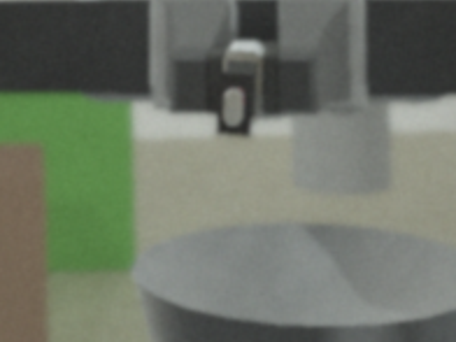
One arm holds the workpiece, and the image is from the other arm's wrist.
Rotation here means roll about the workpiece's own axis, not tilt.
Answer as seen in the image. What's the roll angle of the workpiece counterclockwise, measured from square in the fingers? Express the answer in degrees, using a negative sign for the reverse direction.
-4
